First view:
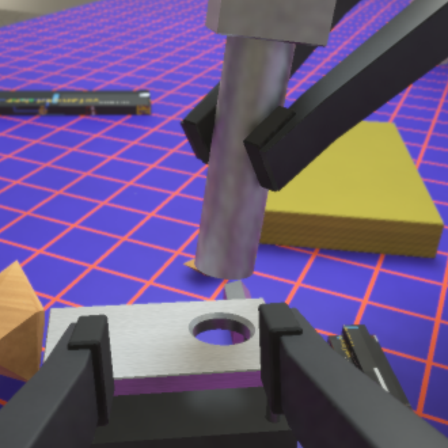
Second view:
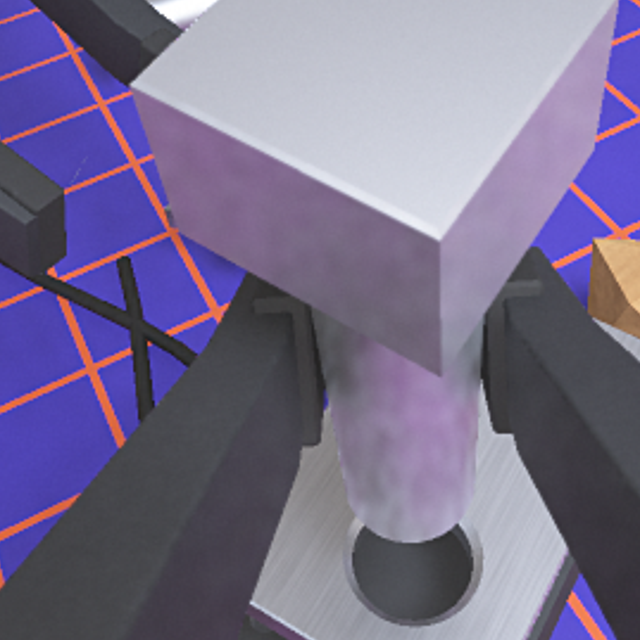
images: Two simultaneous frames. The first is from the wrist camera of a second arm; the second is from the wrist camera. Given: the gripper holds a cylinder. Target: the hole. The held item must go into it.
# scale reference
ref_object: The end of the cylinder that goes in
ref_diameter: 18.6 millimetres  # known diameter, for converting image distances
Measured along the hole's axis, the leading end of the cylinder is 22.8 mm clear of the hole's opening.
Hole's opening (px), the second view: (413, 555)
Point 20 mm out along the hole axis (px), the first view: (223, 272)
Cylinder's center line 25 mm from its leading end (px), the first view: (236, 189)
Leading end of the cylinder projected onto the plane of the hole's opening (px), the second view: (403, 546)
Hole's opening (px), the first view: (221, 328)
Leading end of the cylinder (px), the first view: (223, 266)
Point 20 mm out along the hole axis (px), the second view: (419, 496)
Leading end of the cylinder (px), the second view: (409, 477)
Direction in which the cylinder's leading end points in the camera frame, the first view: [-0.11, 0.91, 0.39]

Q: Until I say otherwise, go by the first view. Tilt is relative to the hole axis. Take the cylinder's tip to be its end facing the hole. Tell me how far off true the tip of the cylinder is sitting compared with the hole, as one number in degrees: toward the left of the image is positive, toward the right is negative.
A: 7°

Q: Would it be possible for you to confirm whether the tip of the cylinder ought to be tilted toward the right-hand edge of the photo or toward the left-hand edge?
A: It ought to be tilted toward the right-hand edge.

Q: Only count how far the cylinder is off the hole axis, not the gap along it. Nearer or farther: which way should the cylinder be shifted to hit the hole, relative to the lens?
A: Farther
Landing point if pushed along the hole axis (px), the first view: (221, 331)

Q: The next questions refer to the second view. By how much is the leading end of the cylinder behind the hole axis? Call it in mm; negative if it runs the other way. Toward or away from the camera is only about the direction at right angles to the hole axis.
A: +1.2

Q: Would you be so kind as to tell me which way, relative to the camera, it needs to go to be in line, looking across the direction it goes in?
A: Toward the camera
